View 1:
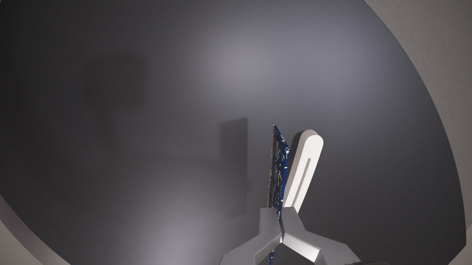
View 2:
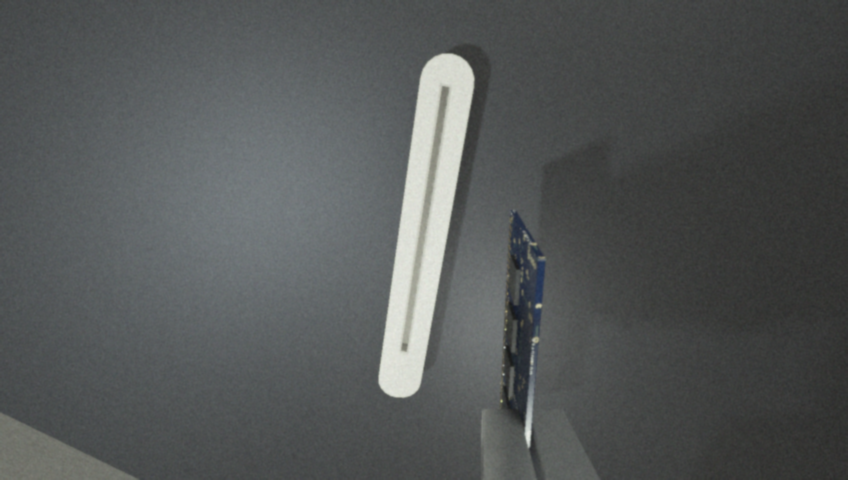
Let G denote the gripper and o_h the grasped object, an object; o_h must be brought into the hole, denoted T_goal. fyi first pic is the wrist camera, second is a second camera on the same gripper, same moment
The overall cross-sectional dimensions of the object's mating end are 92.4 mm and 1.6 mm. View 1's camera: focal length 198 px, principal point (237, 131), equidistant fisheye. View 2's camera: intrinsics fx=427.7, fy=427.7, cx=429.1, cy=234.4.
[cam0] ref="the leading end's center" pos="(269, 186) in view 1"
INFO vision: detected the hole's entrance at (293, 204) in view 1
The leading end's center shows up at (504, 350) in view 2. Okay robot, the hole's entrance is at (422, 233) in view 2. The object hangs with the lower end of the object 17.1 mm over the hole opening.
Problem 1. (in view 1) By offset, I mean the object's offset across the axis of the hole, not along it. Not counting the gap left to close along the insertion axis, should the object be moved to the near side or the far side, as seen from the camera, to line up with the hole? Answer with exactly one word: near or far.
far

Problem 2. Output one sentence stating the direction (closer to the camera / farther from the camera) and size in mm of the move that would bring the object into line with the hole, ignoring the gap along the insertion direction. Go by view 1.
Move it 40 mm farther from the camera.

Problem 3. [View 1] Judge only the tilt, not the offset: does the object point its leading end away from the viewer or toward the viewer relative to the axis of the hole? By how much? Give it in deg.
0 degrees

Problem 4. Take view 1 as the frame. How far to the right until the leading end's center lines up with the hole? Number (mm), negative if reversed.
14

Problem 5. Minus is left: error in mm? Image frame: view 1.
-14 mm

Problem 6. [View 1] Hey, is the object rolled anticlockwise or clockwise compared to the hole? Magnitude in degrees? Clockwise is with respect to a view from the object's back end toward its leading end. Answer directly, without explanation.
Anticlockwise, 9 degrees

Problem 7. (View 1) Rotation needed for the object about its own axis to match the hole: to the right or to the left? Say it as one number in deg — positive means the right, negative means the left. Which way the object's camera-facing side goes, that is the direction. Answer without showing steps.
9
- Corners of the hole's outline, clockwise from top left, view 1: (307, 160), (310, 160), (280, 237), (278, 236)
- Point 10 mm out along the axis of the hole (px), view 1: (296, 211)
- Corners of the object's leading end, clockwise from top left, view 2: (509, 217), (515, 217), (501, 457), (496, 457)
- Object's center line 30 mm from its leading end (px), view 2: (522, 420)
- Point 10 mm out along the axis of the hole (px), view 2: (421, 244)
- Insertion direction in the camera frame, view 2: [0.02, -0.33, 0.94]
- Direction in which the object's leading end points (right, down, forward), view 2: [0.02, -0.33, 0.94]
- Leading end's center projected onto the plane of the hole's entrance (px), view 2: (497, 322)
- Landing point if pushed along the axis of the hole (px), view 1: (267, 174)

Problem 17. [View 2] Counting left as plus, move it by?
22 mm
